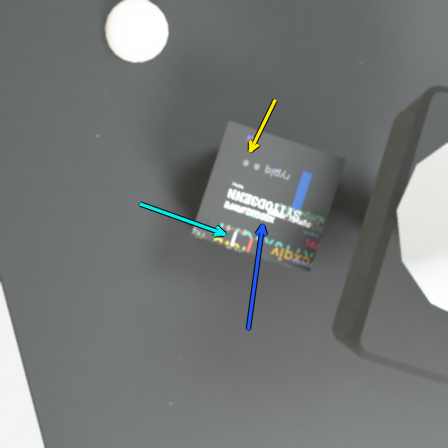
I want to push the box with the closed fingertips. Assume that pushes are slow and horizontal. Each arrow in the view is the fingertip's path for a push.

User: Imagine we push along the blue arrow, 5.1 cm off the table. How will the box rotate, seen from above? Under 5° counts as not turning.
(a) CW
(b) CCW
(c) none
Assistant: c
